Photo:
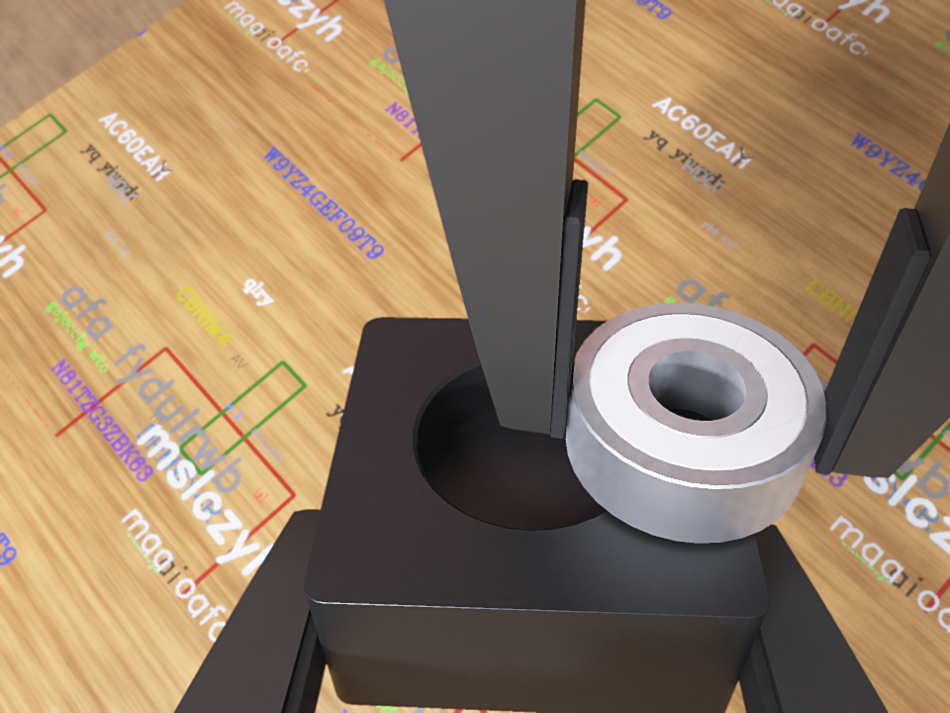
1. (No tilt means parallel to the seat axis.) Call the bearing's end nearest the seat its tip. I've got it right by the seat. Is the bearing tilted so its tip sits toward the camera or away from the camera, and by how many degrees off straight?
Tip away from the camera, 2°
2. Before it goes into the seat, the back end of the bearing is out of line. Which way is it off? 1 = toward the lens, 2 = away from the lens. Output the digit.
1
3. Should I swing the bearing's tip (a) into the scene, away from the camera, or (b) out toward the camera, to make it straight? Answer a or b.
b
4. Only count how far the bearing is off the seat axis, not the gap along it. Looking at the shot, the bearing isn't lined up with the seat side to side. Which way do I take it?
Left
